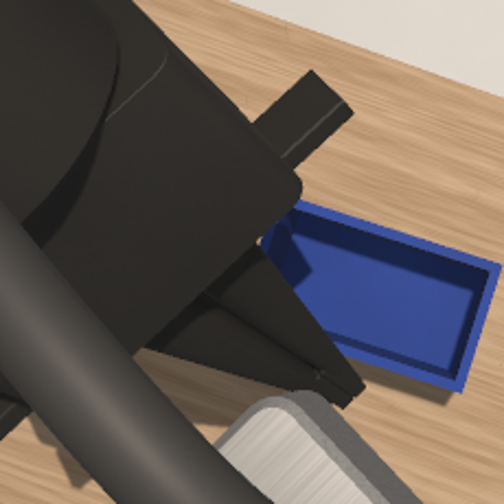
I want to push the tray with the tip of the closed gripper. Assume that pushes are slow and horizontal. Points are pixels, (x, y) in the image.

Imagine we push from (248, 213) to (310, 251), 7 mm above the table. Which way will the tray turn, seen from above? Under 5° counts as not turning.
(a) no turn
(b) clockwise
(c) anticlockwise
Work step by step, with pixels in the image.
In the image, it goes mostly right.
The center of mass is at (374, 292).
The push's line passes through the center of mass.
Pushing right, through the center of mass, slides it with almost no turn.
Answer: a
